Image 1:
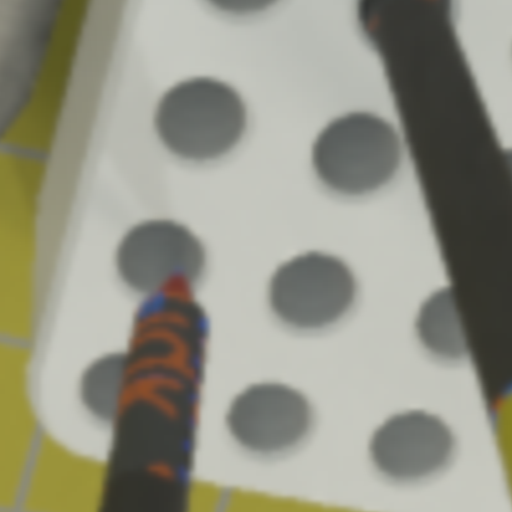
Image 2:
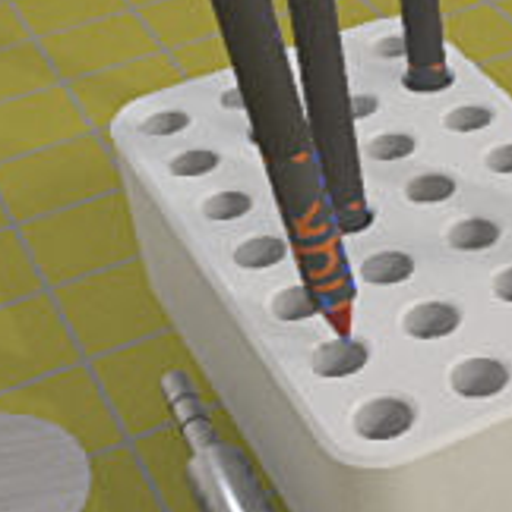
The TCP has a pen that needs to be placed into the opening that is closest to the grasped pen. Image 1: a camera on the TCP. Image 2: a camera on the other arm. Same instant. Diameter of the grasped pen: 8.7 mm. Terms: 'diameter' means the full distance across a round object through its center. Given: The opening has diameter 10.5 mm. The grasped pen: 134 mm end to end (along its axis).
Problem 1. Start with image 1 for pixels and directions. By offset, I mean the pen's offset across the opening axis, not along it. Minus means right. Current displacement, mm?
-2.2 mm
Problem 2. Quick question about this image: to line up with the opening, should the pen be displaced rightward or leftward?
It should be displaced leftward.
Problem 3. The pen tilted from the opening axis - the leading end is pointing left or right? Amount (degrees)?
Right, 6 degrees
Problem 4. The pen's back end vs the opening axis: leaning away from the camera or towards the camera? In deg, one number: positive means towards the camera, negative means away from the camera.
1
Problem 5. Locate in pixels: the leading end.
[179, 270]
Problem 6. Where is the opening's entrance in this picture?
[160, 262]
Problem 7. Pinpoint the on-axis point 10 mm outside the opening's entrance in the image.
[162, 306]
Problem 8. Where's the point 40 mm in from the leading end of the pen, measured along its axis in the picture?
[149, 468]
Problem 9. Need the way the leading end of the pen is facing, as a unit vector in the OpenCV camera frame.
[0.12, -0.46, 0.88]
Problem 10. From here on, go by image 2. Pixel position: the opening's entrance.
[337, 354]
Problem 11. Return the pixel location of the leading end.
[347, 343]
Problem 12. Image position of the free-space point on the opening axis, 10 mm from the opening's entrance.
[330, 311]
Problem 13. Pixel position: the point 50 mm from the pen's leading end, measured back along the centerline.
[279, 126]
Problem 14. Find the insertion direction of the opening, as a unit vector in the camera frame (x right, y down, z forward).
[0.06, 0.81, 0.58]
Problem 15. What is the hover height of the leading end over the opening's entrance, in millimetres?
1.3 mm
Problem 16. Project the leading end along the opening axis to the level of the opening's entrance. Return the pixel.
[348, 348]
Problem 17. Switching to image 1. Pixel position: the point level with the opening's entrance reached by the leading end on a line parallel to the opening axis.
[178, 264]
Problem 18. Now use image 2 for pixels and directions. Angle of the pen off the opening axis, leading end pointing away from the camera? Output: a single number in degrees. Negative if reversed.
3
